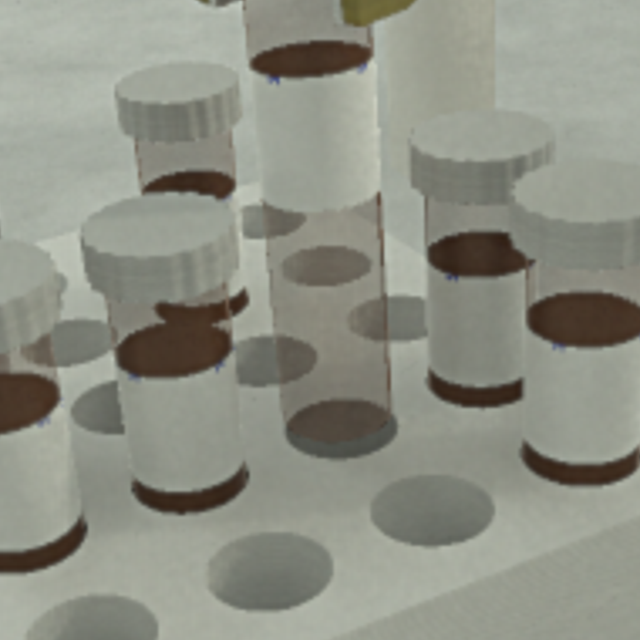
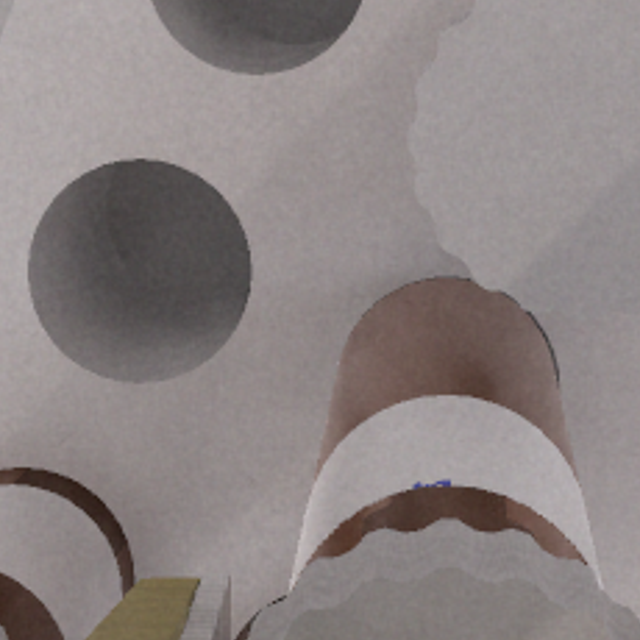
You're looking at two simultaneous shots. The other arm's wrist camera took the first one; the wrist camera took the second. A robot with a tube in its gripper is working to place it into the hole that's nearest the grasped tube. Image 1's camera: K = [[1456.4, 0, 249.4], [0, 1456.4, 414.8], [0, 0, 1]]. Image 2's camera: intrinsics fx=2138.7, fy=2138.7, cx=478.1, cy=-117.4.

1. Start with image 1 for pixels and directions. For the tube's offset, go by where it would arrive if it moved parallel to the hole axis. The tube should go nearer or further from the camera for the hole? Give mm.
Further, 1 mm.
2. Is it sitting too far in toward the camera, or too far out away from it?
Too far in toward the camera
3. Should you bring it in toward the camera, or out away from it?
Out away from it
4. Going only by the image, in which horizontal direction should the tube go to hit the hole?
Rightward
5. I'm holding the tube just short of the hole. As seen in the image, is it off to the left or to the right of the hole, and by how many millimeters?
To the left, 1 mm
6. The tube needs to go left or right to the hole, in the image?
Right
